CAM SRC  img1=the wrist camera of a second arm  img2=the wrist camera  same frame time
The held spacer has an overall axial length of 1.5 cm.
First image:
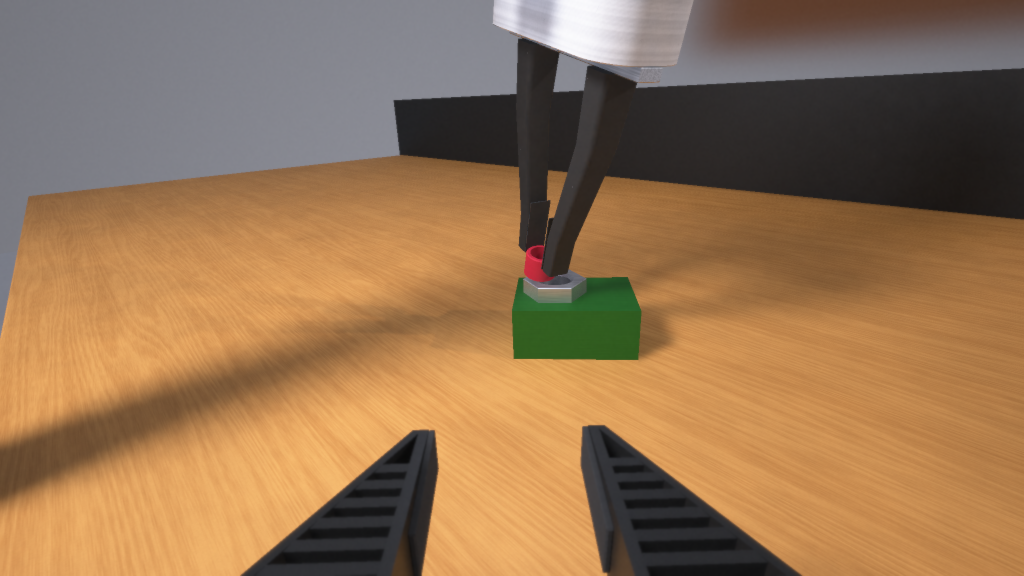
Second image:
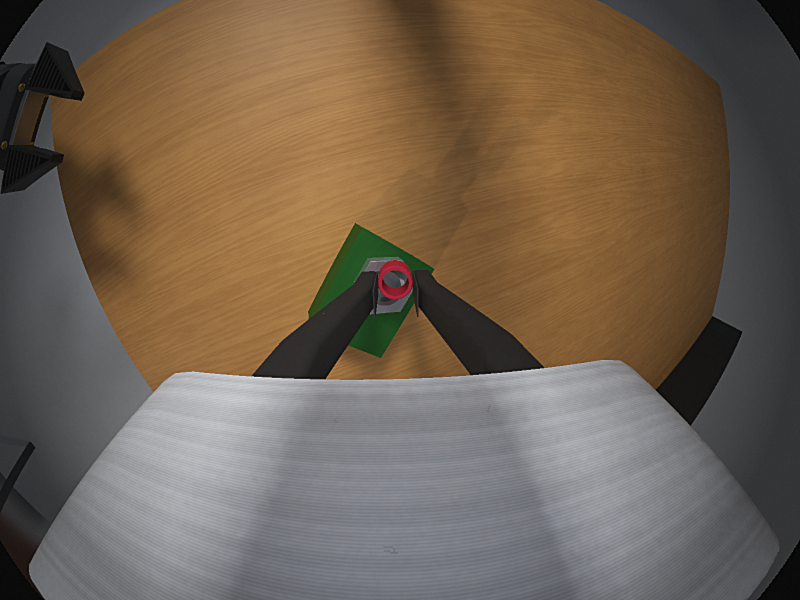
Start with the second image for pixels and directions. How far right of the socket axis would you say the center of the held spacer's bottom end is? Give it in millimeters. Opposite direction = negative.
4.8
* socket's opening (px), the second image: (386, 287)
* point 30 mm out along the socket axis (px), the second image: (400, 304)
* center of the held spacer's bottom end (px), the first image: (539, 272)
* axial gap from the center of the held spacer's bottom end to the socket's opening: 4.0 mm
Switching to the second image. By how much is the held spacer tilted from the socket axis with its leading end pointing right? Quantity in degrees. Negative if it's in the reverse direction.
16
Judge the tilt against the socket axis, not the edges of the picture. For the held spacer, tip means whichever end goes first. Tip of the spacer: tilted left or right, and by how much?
Right by 16°
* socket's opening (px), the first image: (554, 278)
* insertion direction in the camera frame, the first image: [0.03, 0.93, 0.36]
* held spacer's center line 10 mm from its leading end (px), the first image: (541, 259)
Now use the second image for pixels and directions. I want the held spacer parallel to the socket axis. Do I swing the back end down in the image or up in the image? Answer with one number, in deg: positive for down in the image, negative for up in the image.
0
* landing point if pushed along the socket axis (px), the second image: (393, 274)
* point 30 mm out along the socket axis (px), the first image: (554, 233)
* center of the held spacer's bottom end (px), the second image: (395, 275)
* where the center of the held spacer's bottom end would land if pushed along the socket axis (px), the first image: (539, 278)
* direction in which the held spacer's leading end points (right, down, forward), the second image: [-0.02, -0.36, 0.93]
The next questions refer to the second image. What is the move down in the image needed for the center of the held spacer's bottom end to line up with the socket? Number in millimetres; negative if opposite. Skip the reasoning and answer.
8.6
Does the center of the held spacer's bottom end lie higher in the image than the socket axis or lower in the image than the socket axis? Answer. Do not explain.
higher
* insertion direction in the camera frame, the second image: [-0.30, -0.35, 0.89]
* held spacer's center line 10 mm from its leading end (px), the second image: (395, 280)
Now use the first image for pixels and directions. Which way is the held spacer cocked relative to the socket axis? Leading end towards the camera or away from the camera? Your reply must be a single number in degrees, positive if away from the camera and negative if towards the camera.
14
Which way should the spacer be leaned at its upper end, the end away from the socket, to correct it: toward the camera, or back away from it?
Back away from it
